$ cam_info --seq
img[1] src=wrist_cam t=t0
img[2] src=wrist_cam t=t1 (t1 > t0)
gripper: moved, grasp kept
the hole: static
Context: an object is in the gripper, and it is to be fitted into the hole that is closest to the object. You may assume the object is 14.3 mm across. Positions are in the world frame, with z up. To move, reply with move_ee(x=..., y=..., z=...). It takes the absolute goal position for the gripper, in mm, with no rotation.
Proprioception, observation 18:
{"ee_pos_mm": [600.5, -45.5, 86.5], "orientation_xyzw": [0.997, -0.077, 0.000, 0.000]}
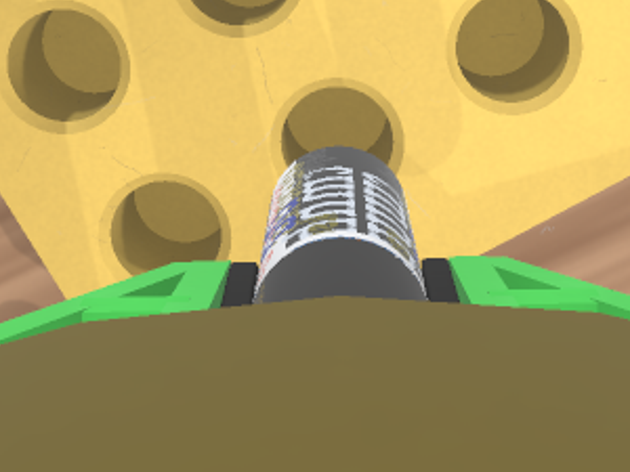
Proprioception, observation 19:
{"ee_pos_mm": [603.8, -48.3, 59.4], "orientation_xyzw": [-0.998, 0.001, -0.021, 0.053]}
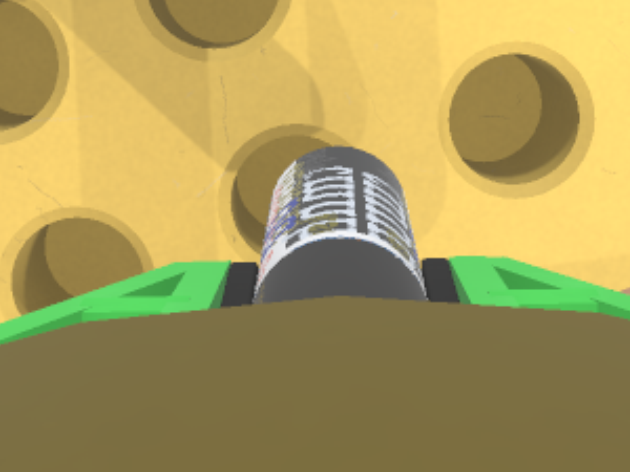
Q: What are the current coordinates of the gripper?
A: [603.8, -48.3, 59.4]
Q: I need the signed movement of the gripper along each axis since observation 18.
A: [3.3, -2.8, -27.1]
